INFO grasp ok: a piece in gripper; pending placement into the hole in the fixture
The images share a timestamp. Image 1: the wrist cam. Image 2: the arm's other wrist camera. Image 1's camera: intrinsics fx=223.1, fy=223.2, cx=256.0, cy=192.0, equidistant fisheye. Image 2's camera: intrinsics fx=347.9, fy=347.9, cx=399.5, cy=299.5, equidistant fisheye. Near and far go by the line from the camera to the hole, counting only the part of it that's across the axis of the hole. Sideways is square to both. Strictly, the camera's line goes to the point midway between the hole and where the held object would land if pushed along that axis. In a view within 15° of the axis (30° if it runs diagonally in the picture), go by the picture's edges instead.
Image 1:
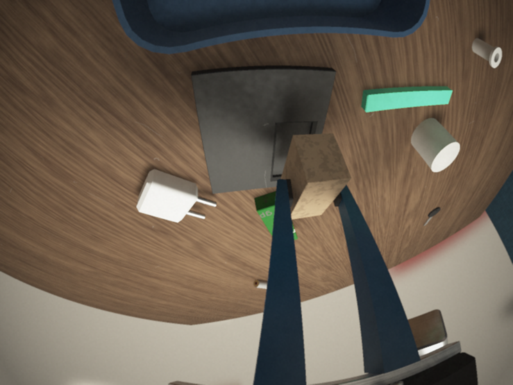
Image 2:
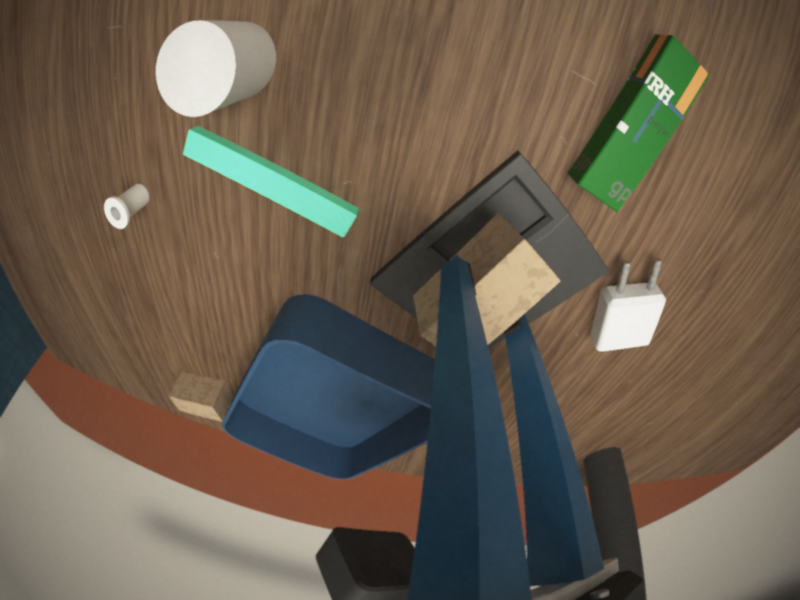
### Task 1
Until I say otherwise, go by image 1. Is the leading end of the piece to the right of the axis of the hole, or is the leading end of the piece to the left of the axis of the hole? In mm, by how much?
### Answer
5.1 mm right
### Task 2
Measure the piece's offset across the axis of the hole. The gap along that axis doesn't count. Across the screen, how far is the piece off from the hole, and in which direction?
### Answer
5.1 mm to the right
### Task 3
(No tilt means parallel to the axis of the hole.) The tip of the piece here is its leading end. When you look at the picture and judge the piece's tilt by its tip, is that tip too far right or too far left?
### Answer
The tip is too far right.
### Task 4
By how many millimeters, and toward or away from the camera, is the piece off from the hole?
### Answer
9.6 mm toward the camera.
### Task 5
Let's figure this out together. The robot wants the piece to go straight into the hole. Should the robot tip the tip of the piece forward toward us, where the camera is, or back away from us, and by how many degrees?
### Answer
Back away from us, 12 degrees.
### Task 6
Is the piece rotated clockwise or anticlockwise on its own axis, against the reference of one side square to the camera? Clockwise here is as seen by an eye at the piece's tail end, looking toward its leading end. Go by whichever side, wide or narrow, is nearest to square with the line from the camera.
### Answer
clockwise
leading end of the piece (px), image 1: (303, 160)
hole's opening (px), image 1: (292, 153)
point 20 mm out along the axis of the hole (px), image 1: (300, 175)
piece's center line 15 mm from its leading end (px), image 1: (310, 182)
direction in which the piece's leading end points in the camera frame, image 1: [-0.15, -0.89, 0.43]
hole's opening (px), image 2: (489, 234)
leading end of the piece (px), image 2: (473, 272)
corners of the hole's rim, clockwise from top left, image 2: (431, 249), (515, 180), (547, 218), (466, 279)
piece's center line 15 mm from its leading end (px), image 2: (482, 290)
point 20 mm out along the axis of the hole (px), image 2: (495, 260)
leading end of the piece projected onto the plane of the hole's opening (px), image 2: (469, 248)
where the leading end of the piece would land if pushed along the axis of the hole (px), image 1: (294, 141)
